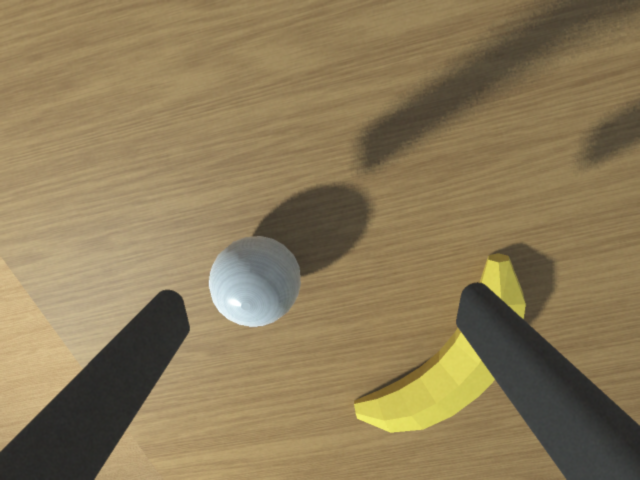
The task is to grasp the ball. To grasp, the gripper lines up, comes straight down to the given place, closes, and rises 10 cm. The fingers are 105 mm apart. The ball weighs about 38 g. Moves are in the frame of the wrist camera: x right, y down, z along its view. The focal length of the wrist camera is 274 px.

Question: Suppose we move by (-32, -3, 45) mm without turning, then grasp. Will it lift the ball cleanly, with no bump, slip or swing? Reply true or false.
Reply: true

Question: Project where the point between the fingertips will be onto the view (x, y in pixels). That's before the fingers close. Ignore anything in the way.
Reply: (262, 283)

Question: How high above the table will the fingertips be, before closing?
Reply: 28 mm

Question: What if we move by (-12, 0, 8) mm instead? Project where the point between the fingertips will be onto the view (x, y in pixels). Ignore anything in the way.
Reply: (292, 305)
